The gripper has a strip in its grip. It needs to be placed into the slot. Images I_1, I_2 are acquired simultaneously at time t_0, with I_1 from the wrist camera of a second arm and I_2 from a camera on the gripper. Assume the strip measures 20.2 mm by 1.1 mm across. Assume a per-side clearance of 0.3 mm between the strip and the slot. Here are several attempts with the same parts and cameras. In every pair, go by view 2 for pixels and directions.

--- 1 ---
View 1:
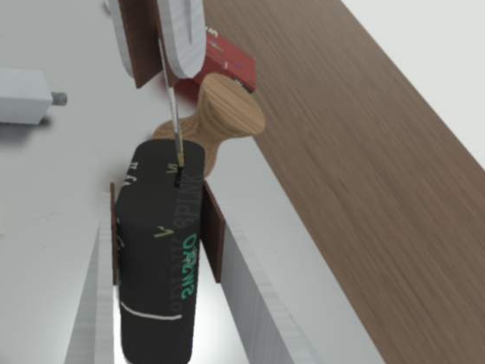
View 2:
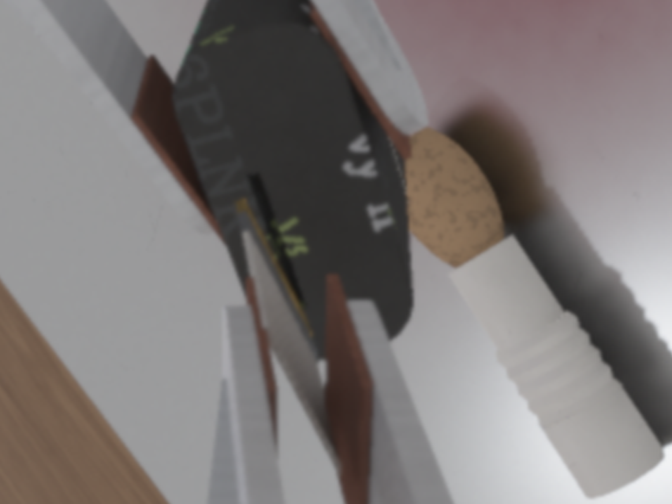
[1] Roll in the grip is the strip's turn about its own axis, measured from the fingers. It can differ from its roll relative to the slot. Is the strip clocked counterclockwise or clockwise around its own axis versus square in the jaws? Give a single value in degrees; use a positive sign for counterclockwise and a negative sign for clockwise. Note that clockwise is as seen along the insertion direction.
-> 25
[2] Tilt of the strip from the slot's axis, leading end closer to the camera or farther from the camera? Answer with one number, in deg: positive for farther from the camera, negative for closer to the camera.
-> 4
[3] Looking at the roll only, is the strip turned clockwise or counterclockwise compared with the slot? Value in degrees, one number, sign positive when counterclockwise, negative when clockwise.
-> 7

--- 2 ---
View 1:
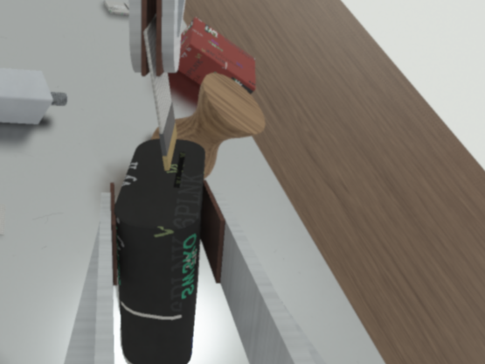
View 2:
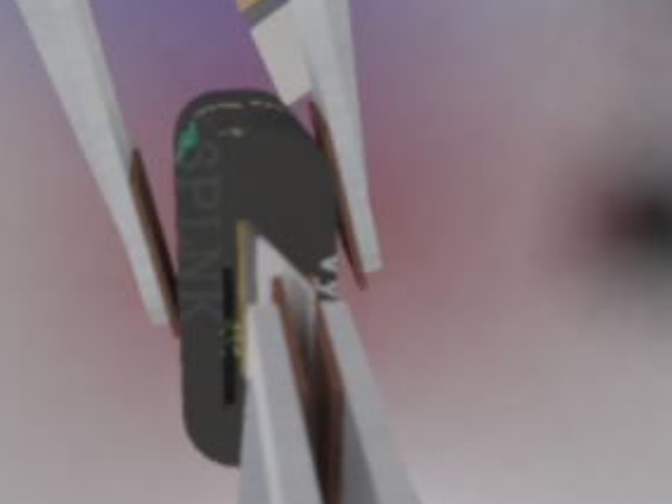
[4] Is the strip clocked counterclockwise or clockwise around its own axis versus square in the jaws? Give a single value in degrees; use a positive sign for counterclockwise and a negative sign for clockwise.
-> 0
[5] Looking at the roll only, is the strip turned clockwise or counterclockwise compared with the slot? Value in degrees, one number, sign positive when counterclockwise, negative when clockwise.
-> 0

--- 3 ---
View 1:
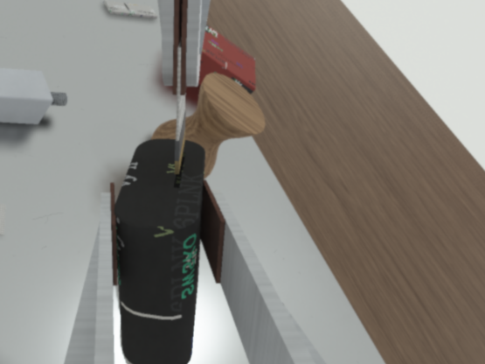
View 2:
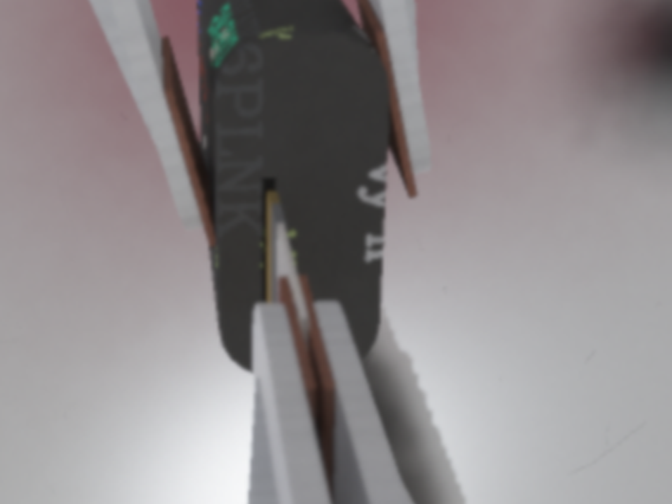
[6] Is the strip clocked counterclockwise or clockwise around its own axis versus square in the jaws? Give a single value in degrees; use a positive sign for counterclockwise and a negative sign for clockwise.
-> 0
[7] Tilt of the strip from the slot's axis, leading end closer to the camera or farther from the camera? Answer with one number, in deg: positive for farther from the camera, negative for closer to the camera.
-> 0
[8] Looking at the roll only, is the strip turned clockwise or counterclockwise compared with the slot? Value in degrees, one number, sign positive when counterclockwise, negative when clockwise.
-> 0

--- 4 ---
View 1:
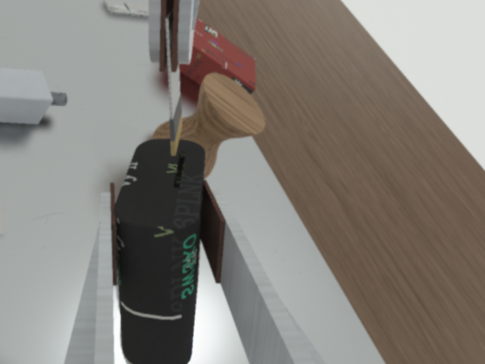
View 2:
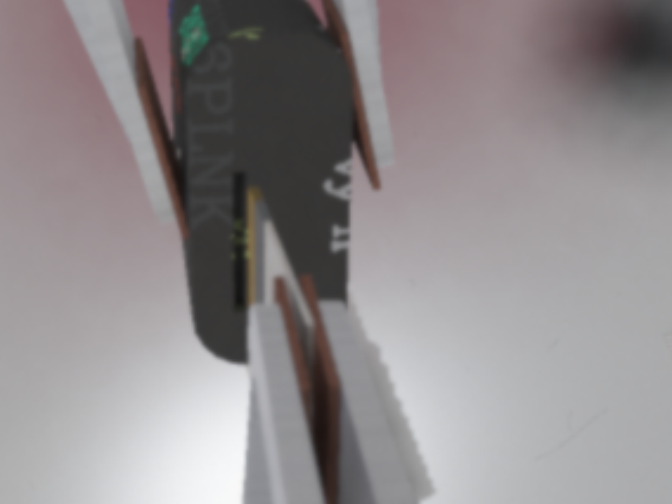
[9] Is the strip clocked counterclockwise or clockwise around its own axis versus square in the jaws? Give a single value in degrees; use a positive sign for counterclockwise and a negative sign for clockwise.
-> 0
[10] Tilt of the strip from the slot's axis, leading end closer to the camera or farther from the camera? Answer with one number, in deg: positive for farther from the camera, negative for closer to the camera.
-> -3
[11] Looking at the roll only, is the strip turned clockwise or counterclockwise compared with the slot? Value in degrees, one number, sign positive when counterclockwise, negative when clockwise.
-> 0

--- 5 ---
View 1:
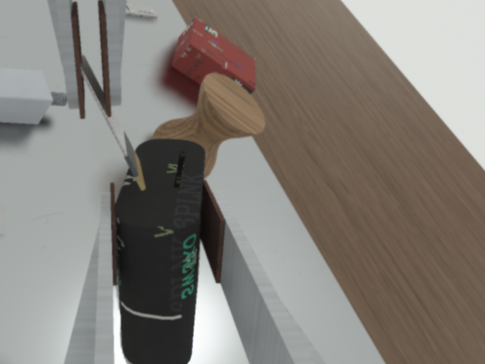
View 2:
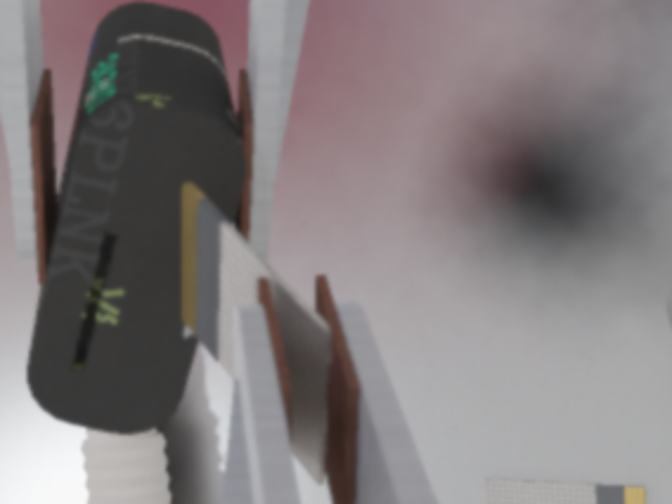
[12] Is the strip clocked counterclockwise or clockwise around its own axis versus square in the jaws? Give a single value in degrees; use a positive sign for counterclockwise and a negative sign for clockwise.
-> -2
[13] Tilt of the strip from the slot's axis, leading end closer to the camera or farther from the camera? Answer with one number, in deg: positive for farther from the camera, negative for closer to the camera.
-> -7
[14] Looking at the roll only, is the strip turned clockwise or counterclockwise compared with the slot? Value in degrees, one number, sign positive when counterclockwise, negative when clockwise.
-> 16

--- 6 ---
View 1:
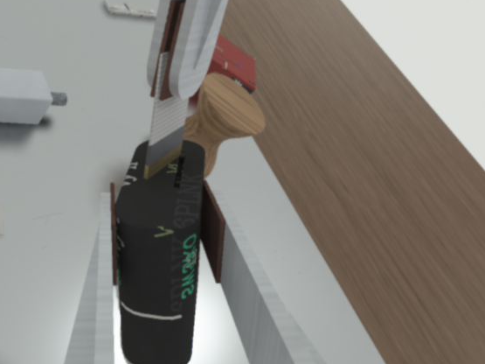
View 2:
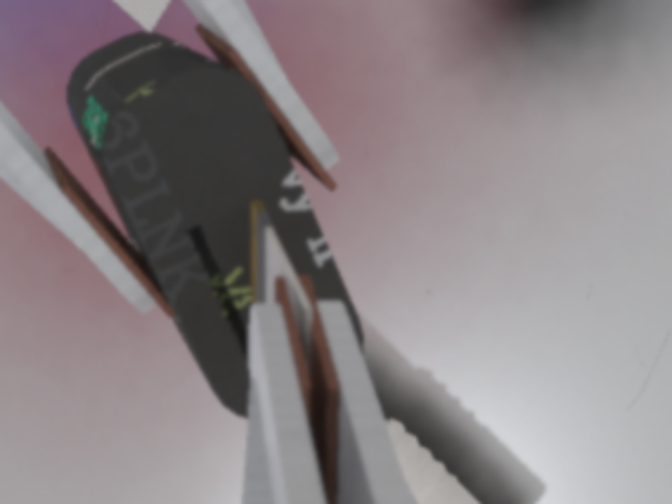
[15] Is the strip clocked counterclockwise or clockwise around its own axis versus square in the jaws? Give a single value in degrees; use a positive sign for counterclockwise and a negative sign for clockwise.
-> 0
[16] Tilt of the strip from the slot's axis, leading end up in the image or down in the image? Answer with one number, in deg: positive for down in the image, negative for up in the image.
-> -6
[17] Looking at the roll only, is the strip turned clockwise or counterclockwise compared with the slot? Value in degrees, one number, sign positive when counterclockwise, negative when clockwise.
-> -22
